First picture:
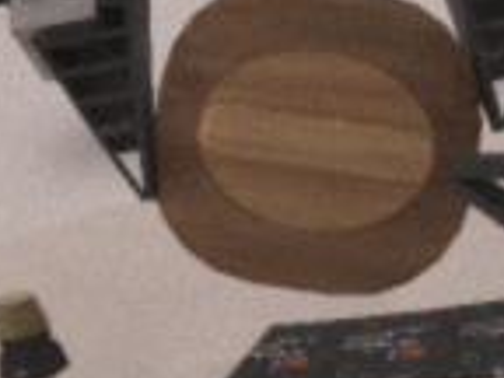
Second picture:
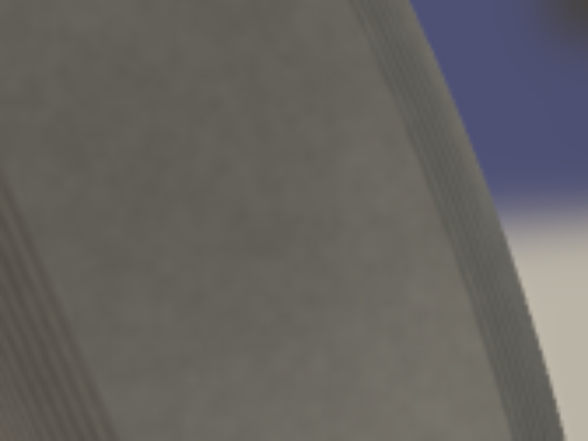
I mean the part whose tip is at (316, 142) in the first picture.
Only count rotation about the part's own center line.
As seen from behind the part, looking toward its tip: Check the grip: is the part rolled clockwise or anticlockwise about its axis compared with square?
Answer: Anticlockwise
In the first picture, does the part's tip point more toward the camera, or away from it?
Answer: Toward
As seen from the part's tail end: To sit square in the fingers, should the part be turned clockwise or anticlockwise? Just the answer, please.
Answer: Clockwise
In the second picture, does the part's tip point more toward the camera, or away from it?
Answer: Away
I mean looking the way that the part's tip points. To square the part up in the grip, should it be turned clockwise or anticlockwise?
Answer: Clockwise
